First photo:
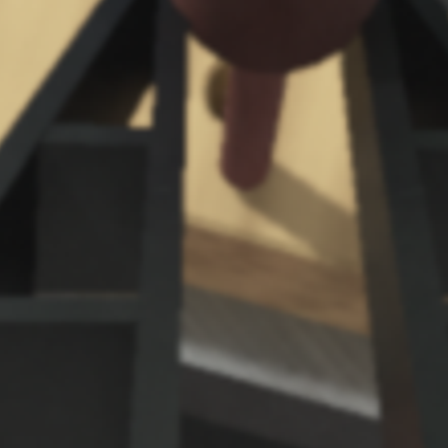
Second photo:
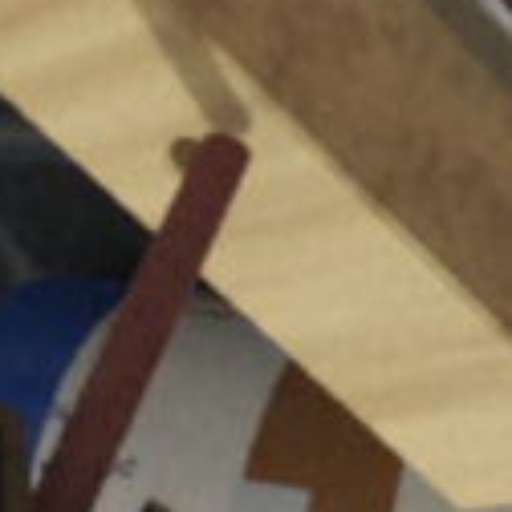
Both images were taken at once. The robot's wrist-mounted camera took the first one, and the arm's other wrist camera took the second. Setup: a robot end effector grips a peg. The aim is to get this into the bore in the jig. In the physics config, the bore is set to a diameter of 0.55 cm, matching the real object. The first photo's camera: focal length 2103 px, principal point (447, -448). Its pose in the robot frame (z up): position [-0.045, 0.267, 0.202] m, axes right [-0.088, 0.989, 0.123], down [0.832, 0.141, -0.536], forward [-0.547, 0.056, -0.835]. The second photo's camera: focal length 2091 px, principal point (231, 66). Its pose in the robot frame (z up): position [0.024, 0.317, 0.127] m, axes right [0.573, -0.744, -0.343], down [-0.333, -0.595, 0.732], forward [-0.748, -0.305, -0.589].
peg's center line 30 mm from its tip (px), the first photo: (266, 25)
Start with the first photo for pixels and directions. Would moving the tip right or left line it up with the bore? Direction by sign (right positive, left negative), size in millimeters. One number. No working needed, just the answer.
-1
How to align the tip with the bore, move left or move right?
left
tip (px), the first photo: (244, 164)
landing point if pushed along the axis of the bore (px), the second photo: (234, 130)
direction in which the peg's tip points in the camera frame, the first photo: [-0.13, 0.54, 0.83]
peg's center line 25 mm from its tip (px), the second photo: (93, 435)
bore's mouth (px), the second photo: (199, 163)
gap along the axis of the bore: 2 mm
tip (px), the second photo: (226, 149)
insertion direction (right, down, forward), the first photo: [-0.12, 0.54, 0.84]
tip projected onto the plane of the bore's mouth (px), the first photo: (243, 171)
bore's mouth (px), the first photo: (240, 91)
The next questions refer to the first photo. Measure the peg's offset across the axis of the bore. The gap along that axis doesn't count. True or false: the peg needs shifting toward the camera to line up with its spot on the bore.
False
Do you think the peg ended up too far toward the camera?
Yes
